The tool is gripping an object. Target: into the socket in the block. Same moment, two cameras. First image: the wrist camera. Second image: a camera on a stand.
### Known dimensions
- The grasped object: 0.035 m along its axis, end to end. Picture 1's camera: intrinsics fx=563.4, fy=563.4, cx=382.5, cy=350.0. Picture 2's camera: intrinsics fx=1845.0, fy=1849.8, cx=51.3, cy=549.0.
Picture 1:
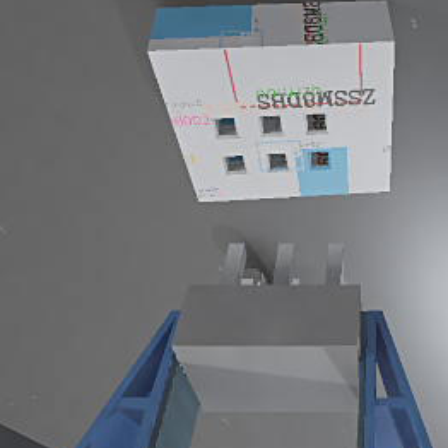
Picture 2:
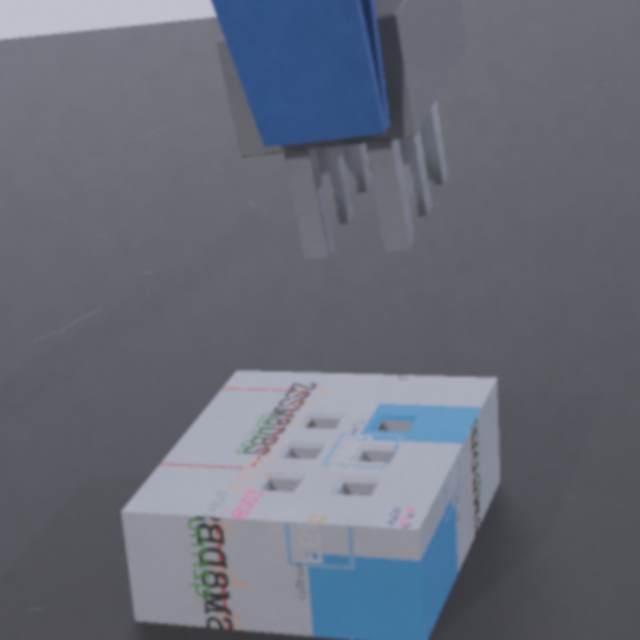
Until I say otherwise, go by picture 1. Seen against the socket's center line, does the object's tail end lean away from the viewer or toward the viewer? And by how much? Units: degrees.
4 degrees toward

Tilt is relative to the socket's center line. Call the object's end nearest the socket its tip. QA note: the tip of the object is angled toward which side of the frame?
Right

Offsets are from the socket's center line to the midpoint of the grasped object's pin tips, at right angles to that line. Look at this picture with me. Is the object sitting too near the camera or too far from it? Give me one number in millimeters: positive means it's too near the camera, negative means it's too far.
-7.4 mm

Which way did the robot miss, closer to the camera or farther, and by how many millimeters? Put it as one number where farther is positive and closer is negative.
+7.4 mm
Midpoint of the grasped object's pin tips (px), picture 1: (290, 267)
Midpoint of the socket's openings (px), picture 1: (274, 145)
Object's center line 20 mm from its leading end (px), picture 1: (281, 328)
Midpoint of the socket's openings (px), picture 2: (338, 451)
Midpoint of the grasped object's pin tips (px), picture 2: (378, 216)
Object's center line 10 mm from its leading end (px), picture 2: (367, 153)
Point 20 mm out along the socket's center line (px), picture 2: (329, 333)
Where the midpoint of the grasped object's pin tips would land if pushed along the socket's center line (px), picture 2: (390, 446)
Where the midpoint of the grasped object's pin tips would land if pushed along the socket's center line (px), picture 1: (289, 167)
